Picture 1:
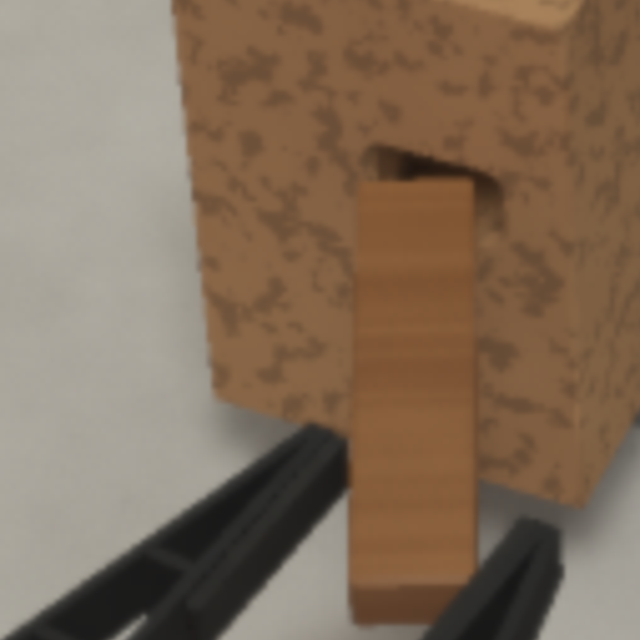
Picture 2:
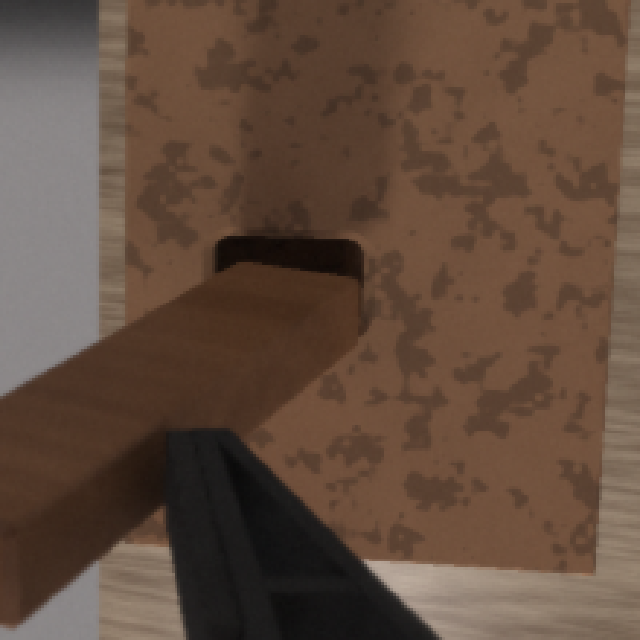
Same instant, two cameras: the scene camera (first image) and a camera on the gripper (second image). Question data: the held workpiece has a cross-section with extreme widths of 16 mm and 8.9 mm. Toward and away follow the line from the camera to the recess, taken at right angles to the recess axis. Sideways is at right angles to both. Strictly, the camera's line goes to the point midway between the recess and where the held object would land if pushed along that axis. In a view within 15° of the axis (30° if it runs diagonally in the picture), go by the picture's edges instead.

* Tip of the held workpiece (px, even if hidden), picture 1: (416, 200)
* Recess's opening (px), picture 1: (434, 195)
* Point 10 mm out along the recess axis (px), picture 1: (403, 242)
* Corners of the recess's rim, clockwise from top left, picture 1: (370, 147), (494, 181), (497, 243), (374, 208)
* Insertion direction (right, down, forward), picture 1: [0.43, -0.58, 0.69]
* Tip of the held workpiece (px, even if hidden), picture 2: (297, 302)
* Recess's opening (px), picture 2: (287, 283)
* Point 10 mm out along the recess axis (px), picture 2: (290, 307)
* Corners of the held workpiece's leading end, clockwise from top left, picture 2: (244, 266), (354, 283), (353, 340), (244, 320)
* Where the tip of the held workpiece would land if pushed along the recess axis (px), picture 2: (297, 295)
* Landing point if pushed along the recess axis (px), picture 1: (425, 185)
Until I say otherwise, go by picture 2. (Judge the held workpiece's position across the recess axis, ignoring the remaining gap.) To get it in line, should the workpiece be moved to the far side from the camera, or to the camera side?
To the camera side, 2 mm.
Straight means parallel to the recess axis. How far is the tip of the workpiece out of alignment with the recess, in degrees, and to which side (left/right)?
24 degrees, right
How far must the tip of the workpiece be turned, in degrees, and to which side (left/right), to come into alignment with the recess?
24 degrees, left
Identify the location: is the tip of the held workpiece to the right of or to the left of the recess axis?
Right
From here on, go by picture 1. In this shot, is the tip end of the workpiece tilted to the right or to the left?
It's tilted to the left.
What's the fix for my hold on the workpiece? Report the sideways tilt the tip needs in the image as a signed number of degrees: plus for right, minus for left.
21°
